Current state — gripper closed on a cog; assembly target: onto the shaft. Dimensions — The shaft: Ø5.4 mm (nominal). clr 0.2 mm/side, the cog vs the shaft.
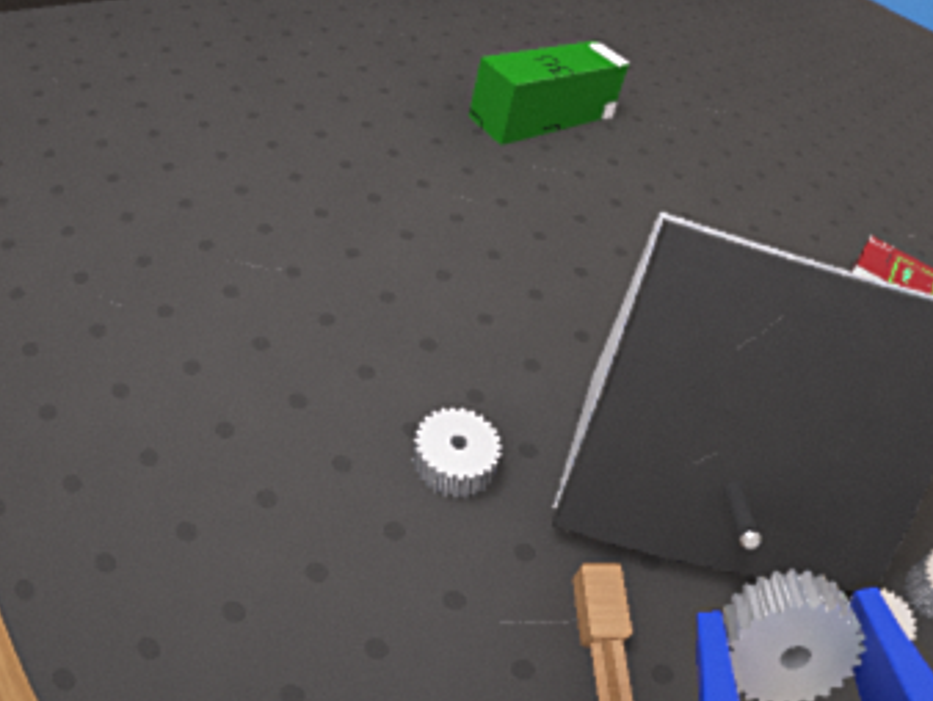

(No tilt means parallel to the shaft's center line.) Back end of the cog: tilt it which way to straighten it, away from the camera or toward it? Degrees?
Away from the camera, 5.8°
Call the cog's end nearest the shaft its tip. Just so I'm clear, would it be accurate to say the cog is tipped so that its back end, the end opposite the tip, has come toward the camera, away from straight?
Yes
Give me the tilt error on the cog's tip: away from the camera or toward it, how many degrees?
Away from the camera, 5.8°
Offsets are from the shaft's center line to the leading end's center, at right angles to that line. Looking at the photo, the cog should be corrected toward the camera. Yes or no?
No
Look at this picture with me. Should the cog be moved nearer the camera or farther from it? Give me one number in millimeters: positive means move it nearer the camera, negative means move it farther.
-1.4 mm
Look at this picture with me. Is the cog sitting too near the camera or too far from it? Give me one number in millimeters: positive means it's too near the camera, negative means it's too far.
+1.4 mm
